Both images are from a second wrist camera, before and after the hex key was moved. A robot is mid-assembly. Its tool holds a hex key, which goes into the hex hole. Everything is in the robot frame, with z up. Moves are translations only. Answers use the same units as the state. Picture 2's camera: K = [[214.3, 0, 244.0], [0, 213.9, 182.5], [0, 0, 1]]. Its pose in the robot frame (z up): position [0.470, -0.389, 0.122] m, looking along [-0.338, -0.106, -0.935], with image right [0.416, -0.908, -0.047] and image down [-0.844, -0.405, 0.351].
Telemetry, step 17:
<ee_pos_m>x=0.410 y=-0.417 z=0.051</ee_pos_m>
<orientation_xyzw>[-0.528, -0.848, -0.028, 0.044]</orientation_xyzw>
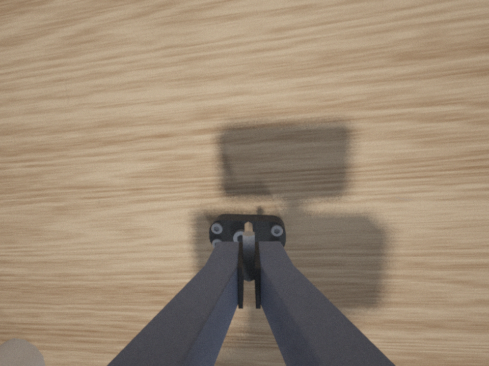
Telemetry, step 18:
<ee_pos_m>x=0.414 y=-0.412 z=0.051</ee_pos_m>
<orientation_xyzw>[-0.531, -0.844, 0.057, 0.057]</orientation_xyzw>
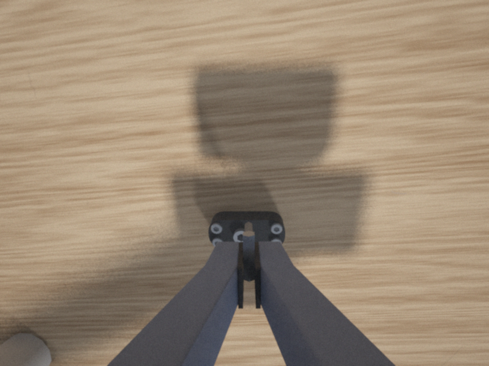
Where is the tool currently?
x=0.414 y=-0.412 z=0.051
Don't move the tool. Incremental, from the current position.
x=0.000 y=0.000 z=0.000
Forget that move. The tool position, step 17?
x=0.410 y=-0.417 z=0.051
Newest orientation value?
[-0.531, -0.844, 0.057, 0.057]
